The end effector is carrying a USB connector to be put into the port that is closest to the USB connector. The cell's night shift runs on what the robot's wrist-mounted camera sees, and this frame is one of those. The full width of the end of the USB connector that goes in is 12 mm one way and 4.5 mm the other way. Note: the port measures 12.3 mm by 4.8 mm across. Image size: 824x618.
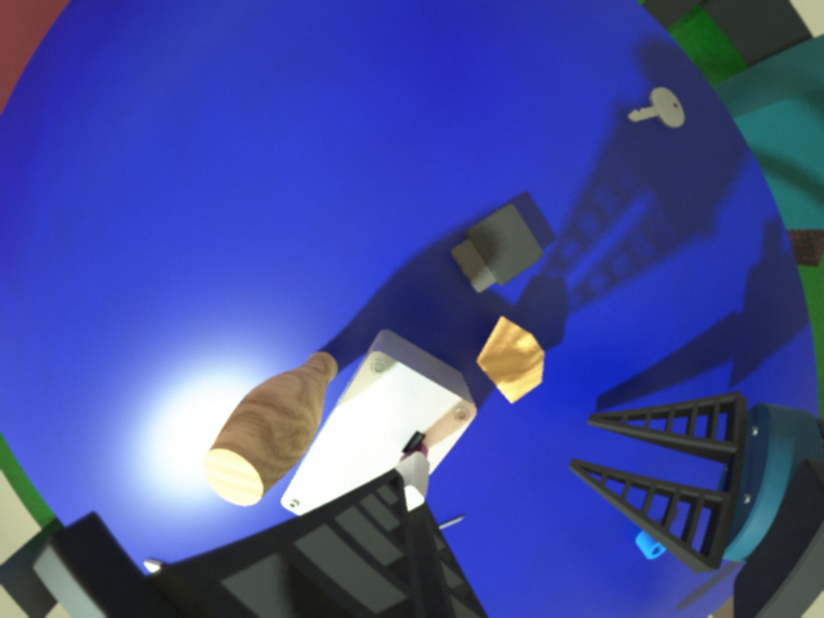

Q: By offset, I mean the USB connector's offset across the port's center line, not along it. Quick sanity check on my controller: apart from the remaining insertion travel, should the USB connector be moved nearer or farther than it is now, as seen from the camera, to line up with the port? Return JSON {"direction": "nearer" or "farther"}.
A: {"direction": "nearer"}
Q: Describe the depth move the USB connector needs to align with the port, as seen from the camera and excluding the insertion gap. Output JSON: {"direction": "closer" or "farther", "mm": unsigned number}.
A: {"direction": "closer", "mm": 4.8}
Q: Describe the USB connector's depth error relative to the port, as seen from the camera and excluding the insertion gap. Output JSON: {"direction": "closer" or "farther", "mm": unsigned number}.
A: {"direction": "farther", "mm": 4.8}
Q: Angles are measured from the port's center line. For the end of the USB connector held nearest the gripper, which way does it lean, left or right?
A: left
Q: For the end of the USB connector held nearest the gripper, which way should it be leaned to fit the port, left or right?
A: right
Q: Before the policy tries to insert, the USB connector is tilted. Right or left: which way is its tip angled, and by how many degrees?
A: Right, 6 degrees
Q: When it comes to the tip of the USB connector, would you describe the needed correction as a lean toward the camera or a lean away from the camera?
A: Toward
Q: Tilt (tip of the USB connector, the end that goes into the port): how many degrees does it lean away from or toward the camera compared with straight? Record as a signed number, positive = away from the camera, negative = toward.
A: 8°
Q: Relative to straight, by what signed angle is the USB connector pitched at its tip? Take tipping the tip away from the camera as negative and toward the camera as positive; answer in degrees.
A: -8°
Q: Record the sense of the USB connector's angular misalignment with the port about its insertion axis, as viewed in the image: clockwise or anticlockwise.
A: clockwise
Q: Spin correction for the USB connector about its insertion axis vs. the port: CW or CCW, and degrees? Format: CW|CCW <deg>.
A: CCW 20
